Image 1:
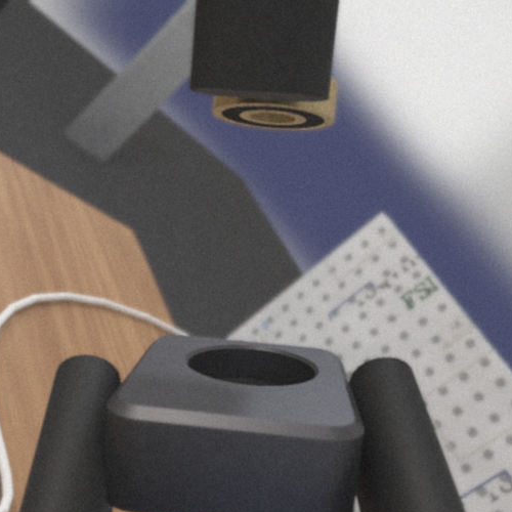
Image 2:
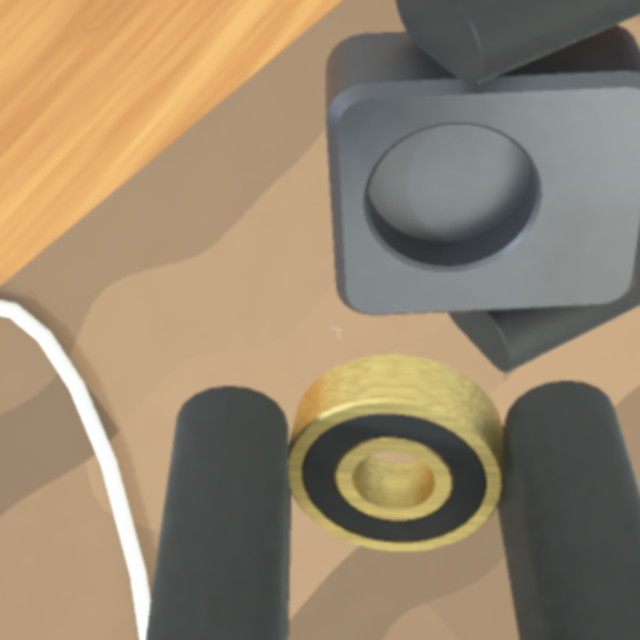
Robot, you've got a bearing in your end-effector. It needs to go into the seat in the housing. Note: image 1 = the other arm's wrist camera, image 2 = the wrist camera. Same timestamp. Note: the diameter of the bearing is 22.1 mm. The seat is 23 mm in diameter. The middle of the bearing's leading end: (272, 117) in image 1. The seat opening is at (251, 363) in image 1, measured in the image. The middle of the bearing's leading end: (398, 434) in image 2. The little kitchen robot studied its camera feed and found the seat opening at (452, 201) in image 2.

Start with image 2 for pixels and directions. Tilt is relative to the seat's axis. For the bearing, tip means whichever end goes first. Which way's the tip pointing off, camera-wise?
Away from the camera.

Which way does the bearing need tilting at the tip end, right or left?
Left

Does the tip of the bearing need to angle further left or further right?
Further left
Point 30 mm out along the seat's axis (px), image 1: (265, 195)
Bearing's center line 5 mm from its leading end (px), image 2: (394, 469)
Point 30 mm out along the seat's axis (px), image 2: (477, 345)
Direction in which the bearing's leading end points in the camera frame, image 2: [0.10, -0.61, 0.79]
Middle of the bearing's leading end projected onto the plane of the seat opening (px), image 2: (380, 205)
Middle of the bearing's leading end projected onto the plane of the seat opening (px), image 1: (252, 348)
